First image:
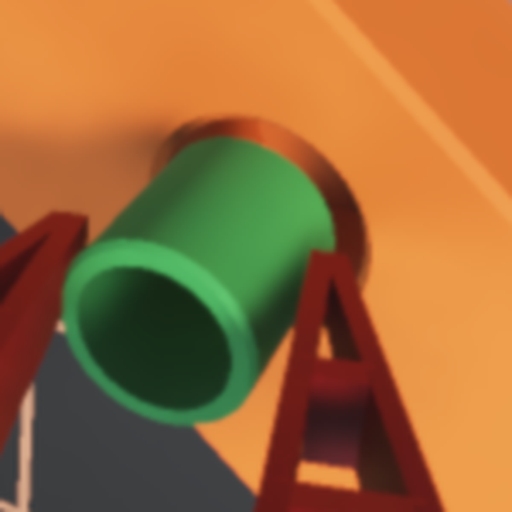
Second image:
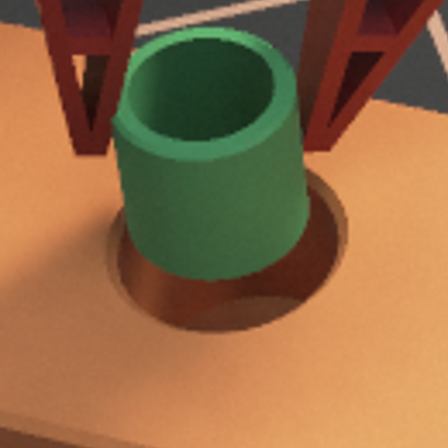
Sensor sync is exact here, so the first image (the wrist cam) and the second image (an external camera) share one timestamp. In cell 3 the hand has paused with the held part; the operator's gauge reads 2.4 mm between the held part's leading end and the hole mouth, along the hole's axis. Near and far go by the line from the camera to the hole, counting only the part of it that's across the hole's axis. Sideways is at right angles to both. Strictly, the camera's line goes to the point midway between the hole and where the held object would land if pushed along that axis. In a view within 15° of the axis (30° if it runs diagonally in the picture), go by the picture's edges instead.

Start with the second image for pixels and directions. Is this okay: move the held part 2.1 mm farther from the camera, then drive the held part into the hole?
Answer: No. That move goes the wrong way. Swing the held part's tail end 3 deg left, pivoting on its leading end. Move the held part 2.1 mm closer to the camera. Then push it straight in.

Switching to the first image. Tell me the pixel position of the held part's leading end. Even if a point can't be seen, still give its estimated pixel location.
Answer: (244,221)

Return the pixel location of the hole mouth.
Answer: (255,226)

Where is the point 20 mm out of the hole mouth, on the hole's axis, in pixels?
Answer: (150,345)

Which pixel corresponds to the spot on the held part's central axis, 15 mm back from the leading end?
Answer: (174,312)

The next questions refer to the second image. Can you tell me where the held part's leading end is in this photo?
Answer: (217,213)

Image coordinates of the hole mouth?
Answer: (226,240)

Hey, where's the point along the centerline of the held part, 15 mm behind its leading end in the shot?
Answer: (204,115)

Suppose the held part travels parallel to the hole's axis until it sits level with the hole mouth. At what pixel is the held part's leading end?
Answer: (220,227)

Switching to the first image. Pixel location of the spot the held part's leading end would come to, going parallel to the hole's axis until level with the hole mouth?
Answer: (255,209)
